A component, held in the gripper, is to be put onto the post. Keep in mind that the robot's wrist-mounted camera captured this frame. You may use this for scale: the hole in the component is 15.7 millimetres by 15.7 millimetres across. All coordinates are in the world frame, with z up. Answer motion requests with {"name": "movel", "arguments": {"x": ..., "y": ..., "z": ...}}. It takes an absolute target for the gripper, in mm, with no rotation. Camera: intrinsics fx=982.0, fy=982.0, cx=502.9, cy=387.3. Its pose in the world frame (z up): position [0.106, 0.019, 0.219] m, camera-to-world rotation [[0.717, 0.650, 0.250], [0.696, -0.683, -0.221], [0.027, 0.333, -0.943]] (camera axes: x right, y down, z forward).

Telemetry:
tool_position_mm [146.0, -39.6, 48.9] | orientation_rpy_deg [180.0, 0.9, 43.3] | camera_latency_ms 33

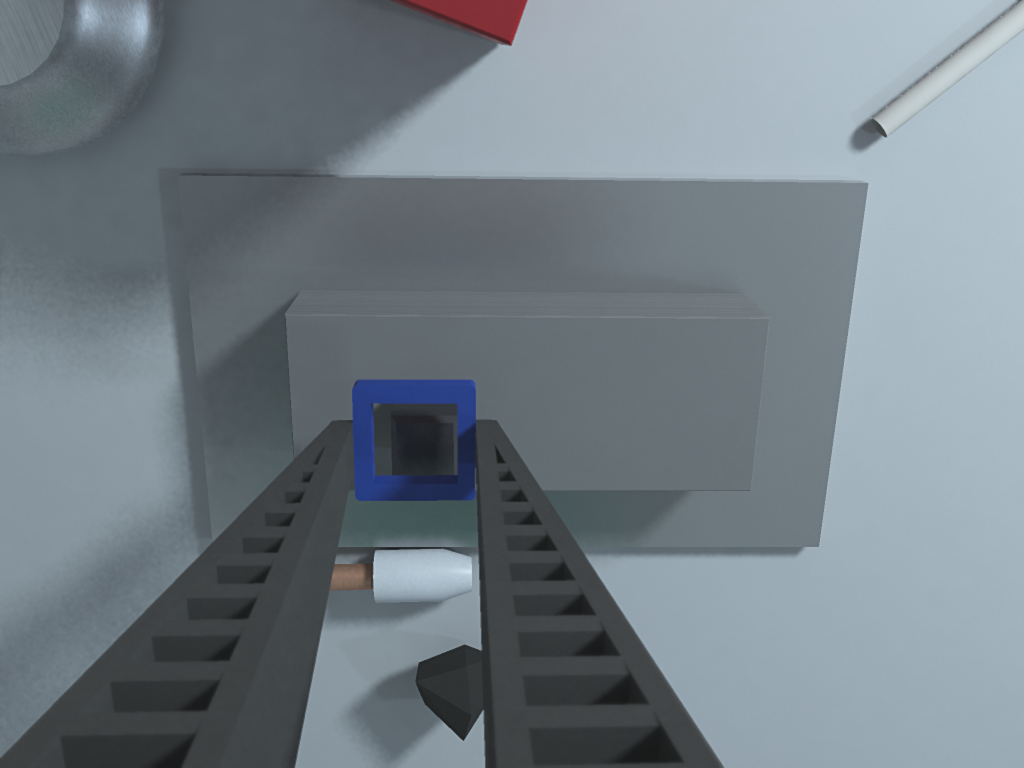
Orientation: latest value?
[180.0, 0.9, 43.3]

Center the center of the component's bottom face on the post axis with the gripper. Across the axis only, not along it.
{"name": "movel", "arguments": {"x": 150.5, "y": -42.2, "z": 48.9}}

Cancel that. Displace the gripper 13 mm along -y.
{"name": "movel", "arguments": {"x": 146.0, "y": -52.6, "z": 48.9}}
